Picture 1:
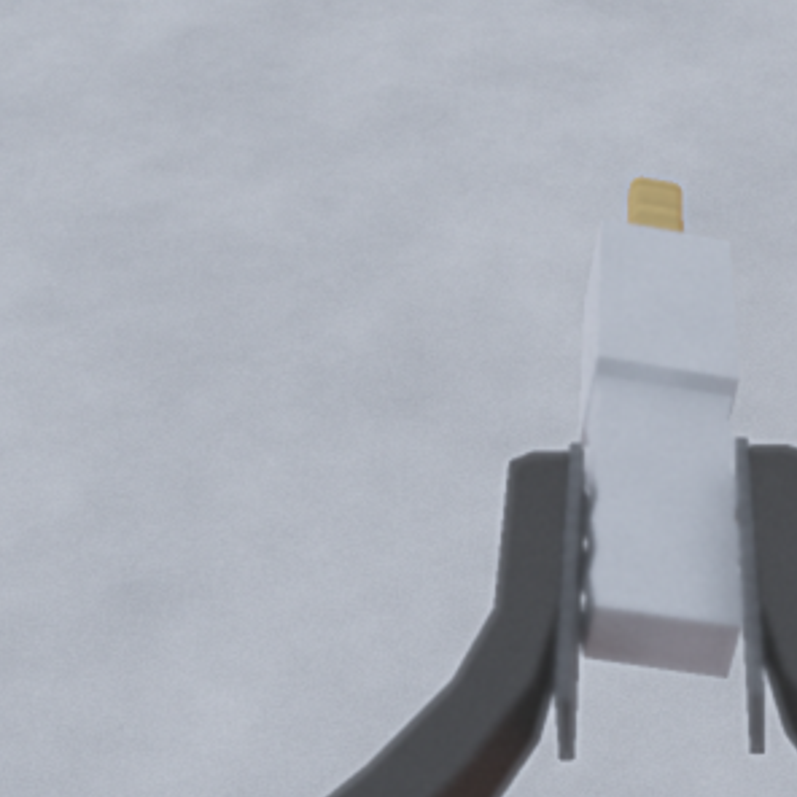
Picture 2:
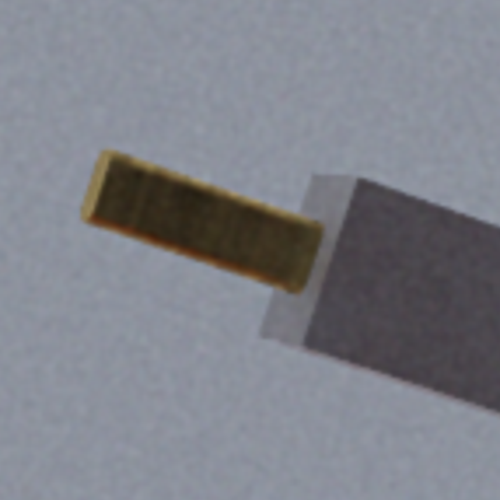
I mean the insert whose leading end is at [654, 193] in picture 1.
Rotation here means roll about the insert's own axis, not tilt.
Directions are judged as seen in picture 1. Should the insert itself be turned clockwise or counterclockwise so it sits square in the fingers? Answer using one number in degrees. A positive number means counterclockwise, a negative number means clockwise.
+13.2
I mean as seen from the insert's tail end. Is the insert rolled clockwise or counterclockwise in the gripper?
Clockwise
